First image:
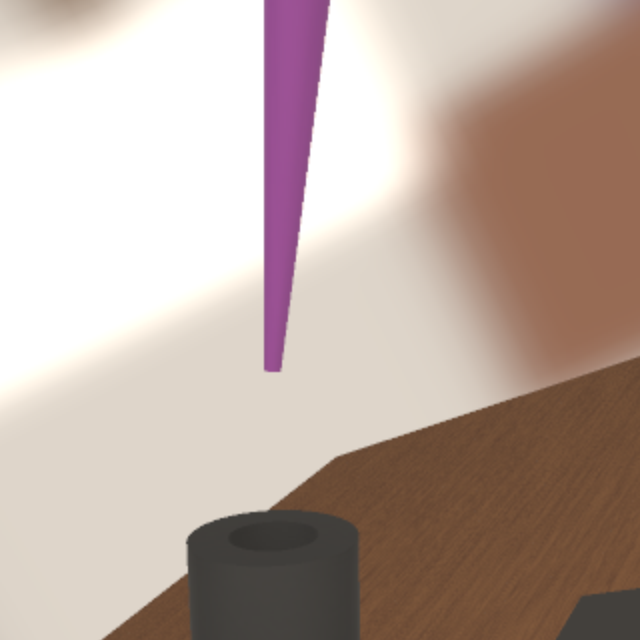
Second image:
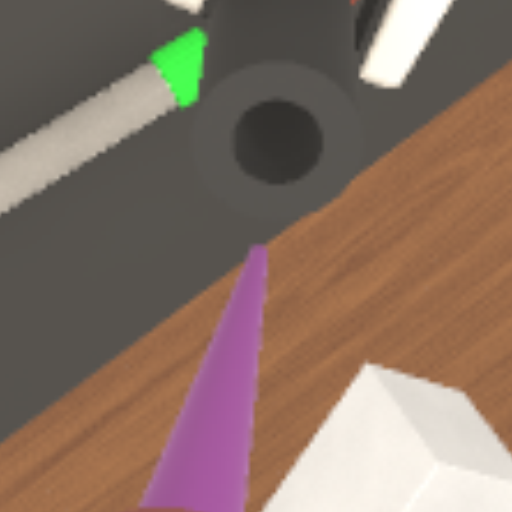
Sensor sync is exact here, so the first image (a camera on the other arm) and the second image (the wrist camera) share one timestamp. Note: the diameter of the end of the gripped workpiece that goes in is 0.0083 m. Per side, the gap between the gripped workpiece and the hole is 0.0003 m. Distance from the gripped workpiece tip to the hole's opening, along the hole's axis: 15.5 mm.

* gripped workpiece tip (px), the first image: (272, 371)
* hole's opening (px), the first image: (273, 535)
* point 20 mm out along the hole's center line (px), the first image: (268, 329)
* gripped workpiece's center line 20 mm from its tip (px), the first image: (286, 163)
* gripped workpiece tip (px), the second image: (259, 253)
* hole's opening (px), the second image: (277, 142)
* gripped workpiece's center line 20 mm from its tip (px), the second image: (232, 359)
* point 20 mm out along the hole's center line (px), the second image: (274, 233)
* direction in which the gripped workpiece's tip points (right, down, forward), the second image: [0.09, -0.34, 0.94]
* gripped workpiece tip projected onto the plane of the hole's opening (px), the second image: (262, 182)
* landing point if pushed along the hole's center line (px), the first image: (276, 521)
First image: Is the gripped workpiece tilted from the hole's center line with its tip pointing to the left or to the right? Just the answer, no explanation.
left
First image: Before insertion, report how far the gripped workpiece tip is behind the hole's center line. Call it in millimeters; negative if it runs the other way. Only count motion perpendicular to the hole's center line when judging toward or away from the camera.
4.4
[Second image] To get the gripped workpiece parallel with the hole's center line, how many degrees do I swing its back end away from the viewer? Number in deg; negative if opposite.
2
